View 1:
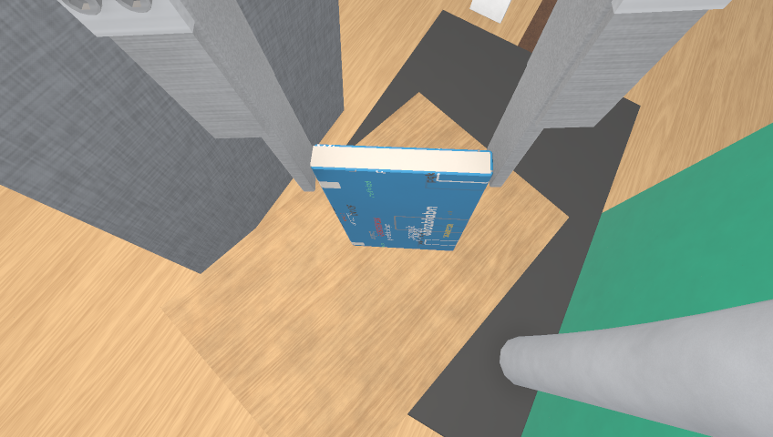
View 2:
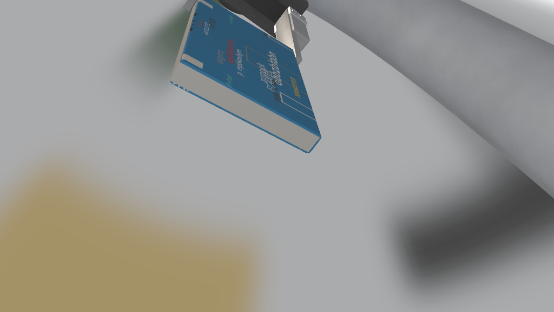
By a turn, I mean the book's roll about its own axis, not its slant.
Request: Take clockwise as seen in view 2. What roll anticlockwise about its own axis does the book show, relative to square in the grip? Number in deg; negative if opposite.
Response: 4
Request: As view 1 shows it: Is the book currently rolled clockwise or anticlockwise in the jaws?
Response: clockwise
